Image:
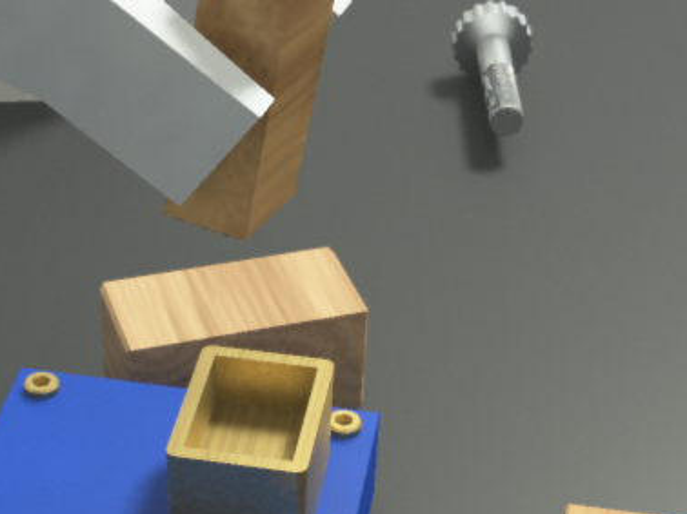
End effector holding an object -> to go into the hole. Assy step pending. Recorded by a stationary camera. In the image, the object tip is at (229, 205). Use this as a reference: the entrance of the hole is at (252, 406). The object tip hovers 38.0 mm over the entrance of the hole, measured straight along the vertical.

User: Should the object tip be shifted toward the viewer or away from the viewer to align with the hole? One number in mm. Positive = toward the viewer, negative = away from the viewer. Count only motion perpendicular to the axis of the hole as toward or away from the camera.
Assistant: -2.4

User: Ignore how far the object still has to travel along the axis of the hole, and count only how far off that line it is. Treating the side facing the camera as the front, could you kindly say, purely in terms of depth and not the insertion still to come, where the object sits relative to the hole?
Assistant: In front of it

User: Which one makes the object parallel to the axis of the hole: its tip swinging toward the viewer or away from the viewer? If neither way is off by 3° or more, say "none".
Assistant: Away

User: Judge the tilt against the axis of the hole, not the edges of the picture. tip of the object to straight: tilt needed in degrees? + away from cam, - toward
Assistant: +7°

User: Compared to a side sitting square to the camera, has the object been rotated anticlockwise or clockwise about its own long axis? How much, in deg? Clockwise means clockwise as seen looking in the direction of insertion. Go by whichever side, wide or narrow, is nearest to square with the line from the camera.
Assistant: Clockwise, 18°

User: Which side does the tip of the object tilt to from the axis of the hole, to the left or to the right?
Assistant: Left

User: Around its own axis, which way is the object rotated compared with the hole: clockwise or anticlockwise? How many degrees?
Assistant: Clockwise, 12°

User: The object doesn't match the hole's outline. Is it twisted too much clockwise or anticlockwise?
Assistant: clockwise
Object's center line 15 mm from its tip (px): (248, 107)
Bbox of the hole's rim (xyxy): [183, 354, 318, 461]
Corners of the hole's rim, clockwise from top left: (215, 354), (318, 367), (292, 461), (183, 446)
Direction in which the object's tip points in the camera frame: [-0.17, 0.83, 0.53]
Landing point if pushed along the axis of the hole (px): (229, 415)
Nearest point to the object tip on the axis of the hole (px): (255, 197)
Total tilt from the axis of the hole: 12°
